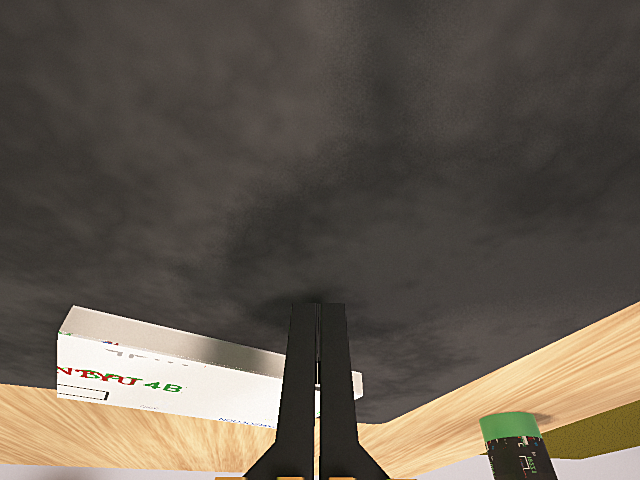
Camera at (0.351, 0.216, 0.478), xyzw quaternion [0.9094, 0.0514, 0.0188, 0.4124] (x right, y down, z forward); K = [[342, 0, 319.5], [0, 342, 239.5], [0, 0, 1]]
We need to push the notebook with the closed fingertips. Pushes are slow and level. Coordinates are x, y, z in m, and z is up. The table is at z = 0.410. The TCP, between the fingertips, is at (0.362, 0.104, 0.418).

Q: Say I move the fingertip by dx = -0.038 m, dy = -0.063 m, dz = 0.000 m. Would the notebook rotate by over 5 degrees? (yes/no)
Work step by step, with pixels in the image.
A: The push goes from (318, 318) to (228, 374).
In the image, it goes mostly left.
The center of mass is at (209, 385).
The push's line passes through the center of mass.
Pushing left, through the center of mass, slides it with almost no turn.
Answer: no
